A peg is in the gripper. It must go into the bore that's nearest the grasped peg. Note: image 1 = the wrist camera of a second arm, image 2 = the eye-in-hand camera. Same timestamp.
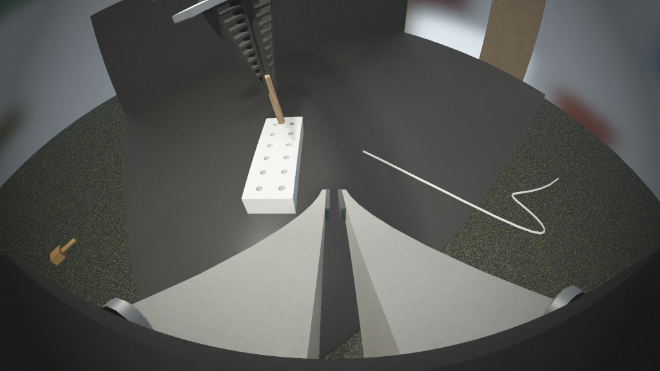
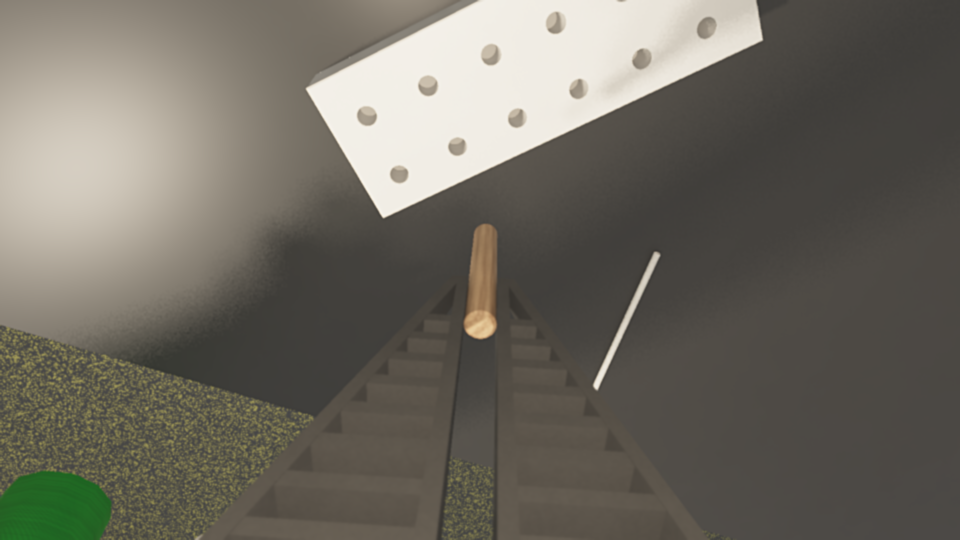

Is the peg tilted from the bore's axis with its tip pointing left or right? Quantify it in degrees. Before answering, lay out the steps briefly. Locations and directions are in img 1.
Tip at (281, 122)
50 mm back along its center line: (267, 80)
If it were straight, that would be at (275, 77)
The difference has a component of 8.6 px left
At about 1.11 px/mm, that's 8.6 / 1.11 = 7.7 mm
Its tail end leans asin(7.7 / 50) = 9° that way, so its tip points right
Answer: Right, 9 degrees
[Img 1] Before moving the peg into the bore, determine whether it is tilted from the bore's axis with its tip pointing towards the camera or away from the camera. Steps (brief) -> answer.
If it were straight, the peg would be seen about 58° from end-on
It's seen about 55° from end-on
Its tail end leans 58 - 55 = 3° towards the camera, so its tip points away from the camera
Answer: Away
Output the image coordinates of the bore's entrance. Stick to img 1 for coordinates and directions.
(284, 171)
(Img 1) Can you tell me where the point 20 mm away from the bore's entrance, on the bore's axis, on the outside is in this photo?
(281, 159)
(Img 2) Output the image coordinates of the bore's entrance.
(457, 146)
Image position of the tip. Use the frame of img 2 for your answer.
(485, 234)
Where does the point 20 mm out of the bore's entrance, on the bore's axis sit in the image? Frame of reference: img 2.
(462, 163)
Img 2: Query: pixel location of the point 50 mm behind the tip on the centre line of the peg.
(480, 315)
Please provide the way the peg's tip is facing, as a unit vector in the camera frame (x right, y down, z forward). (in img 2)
[0.04, -0.42, 0.91]
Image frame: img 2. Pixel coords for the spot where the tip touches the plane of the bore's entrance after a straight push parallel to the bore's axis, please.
(464, 160)
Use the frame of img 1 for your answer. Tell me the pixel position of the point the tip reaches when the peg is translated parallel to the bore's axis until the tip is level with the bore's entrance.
(289, 171)
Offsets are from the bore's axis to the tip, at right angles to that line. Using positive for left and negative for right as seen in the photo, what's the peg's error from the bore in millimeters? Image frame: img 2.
-1.3 mm
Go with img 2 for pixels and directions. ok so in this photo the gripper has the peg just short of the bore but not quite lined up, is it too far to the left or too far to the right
too far to the right
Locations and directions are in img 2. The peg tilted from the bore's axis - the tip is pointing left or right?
Right
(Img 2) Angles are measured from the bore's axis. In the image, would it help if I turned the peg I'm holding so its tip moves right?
No
